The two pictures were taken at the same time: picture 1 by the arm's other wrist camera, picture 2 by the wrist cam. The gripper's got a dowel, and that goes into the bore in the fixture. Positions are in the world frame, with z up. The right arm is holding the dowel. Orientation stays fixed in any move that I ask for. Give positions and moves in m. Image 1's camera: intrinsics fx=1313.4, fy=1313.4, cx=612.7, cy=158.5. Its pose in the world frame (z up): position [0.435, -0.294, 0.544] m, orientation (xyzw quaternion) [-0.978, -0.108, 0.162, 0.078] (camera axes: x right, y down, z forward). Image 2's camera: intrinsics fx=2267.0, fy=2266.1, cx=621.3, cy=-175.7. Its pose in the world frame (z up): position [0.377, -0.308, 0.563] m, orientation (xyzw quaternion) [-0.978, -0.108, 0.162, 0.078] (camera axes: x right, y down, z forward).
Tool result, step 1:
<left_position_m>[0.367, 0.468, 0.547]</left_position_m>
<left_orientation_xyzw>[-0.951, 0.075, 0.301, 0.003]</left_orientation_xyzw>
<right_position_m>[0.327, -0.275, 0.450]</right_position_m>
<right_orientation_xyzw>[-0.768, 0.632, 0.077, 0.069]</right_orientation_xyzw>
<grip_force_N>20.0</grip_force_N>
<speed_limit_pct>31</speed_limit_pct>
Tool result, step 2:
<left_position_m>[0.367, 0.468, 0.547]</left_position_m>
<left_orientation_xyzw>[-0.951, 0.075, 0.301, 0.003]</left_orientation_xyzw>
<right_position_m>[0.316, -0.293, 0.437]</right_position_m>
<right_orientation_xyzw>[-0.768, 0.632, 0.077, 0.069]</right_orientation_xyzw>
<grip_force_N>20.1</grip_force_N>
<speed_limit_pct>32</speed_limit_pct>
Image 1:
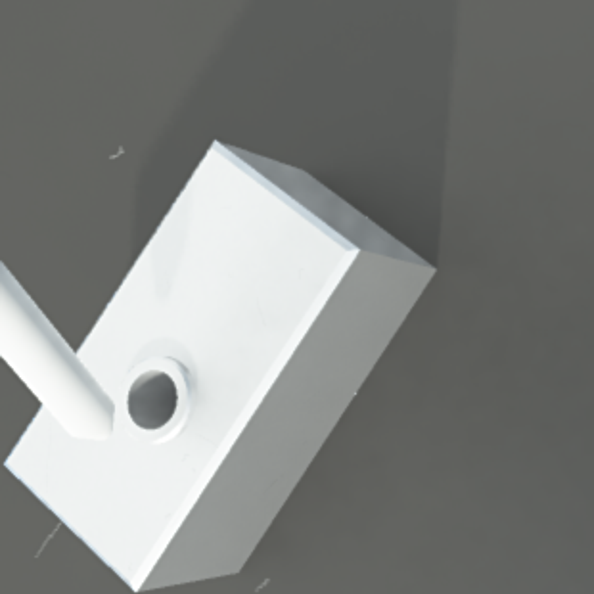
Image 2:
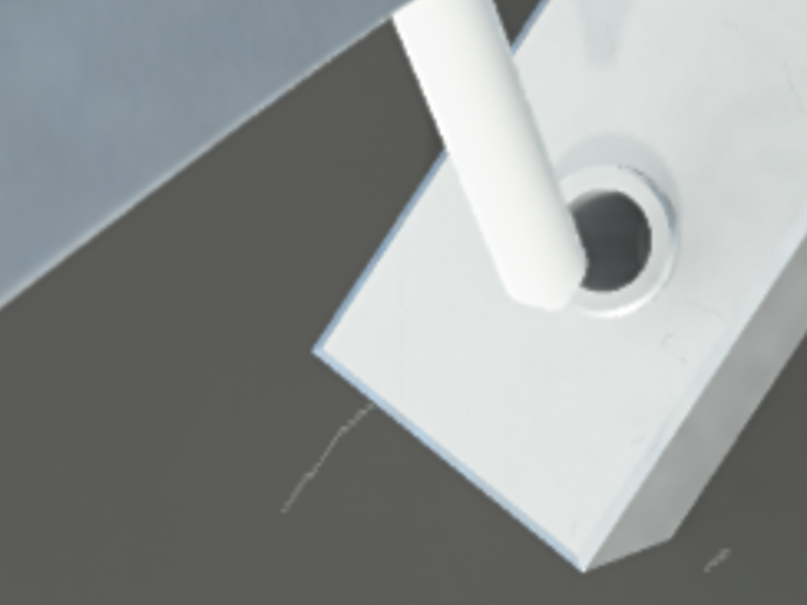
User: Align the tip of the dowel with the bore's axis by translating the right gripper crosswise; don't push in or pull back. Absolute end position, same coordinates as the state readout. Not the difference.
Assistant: [0.316, -0.288, 0.437]
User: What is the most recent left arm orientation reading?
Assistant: [-0.951, 0.075, 0.301, 0.003]
